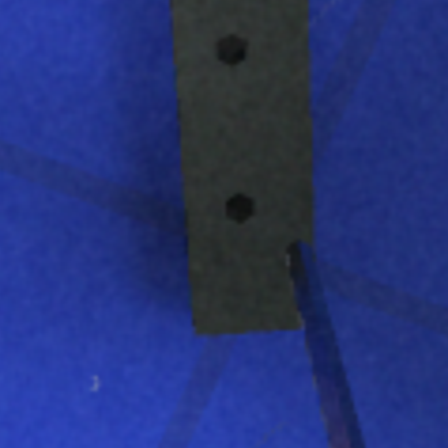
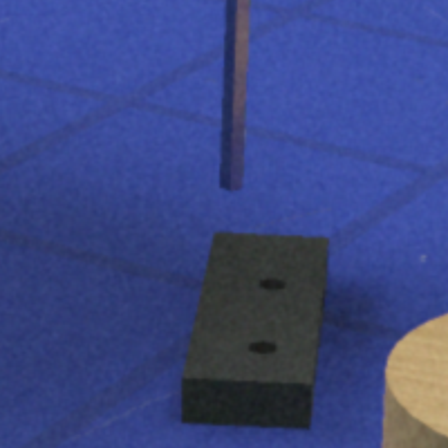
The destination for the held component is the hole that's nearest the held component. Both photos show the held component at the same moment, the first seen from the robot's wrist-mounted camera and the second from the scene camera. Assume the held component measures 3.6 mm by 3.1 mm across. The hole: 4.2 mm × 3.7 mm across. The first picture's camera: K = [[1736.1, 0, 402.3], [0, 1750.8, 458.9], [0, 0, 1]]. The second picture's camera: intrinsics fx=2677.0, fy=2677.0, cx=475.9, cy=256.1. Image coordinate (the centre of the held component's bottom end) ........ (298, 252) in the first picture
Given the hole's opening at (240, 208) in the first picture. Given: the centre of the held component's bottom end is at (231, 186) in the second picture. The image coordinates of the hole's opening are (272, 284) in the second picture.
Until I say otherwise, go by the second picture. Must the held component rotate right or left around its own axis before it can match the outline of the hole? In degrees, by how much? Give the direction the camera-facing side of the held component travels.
Unclear from this view: probably between 10 degrees left and 24 degrees right. A closer look or another angle would help.

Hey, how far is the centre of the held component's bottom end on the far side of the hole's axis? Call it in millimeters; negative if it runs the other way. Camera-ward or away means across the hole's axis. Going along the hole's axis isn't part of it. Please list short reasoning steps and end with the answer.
The second picture: tip at (231, 186), hole at (272, 284)
The first picture: tip at (298, 252), hole at (240, 208)
Let g be the gap along the axis, d the offset away from the second picture's camera, and s the offset to the right in the second picture
s ≈ -5.9 mm
In the second picture it looks 13.0 mm out along the axis: 0.92 g + 0.4 d = 13.0
In the first picture it looks 6.5 mm out along the axis: 0.4 g + 0.92 d - 0.07 s = 6.5
Solving: g = 13.9 mm, d = 0.6 mm
Answer: 0.6

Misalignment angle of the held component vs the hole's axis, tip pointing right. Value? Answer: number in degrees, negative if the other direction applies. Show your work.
Tip at (231, 186)
20 mm back along its center line: (236, 48)
If it were straight, that would be at (234, 44)
The difference has a component of 2.3 px right
At about 7.67 px/mm, that's 2.3 / 7.67 = 0.3 mm
Its rear end leans asin(0.3 / 20) = 1° that way, so its tip points left
Answer: -1

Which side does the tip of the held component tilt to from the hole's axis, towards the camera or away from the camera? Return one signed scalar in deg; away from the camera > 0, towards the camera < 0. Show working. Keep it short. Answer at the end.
If it were straight, the held component would be seen about 68° from end-on
It's seen about 64° from end-on
Its rear end leans 68 - 64 = 4° towards the camera, so its tip points away from the camera
Answer: 4

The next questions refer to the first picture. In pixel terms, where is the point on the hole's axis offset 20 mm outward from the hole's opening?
(253, 275)

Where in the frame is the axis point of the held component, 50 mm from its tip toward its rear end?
(344, 437)

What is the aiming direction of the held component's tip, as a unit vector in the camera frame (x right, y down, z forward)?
[-0.14, -0.45, 0.88]

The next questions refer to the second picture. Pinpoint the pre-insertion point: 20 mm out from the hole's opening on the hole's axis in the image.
(276, 146)

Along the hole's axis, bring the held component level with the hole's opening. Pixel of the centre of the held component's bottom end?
(229, 281)

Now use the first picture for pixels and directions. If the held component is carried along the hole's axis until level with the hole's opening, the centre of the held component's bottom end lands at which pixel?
(286, 207)

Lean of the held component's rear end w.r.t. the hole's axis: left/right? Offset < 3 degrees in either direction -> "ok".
ok

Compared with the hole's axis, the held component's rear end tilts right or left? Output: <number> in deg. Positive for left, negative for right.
0
